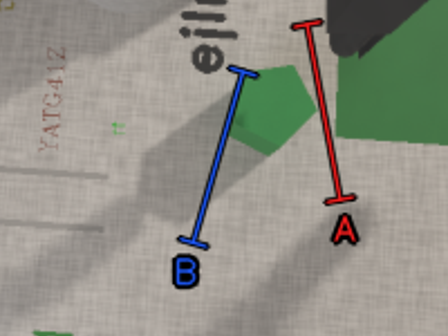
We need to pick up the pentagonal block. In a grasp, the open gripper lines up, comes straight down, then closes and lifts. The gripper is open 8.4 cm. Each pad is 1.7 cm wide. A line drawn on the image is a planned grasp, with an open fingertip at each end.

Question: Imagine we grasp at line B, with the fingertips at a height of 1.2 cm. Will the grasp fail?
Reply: Yes
